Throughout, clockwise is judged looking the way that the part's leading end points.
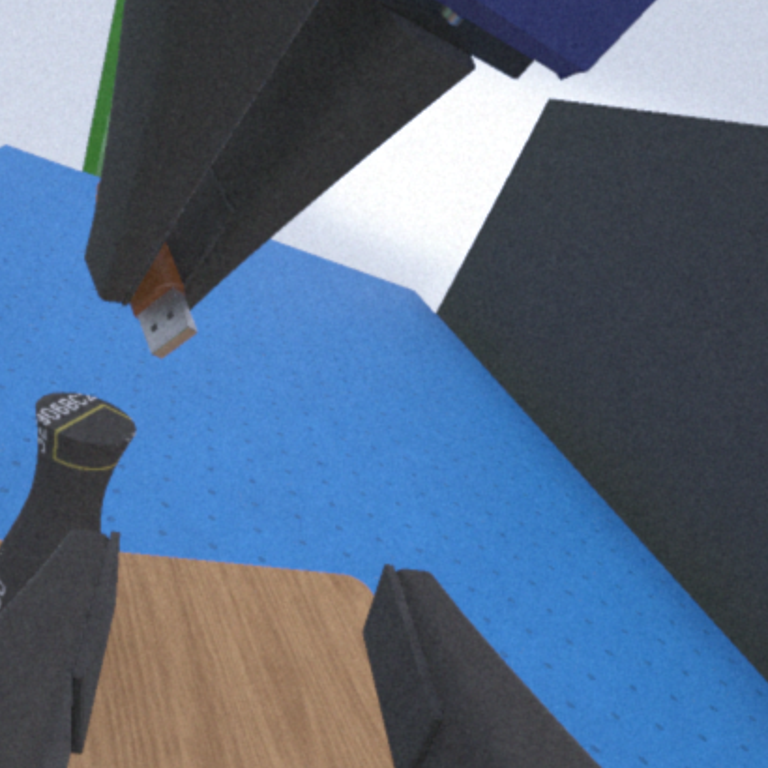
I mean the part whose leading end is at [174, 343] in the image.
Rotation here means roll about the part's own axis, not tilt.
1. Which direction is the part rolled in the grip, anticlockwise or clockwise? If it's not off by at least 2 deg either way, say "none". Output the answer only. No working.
anticlockwise
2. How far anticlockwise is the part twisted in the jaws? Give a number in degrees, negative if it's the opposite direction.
23
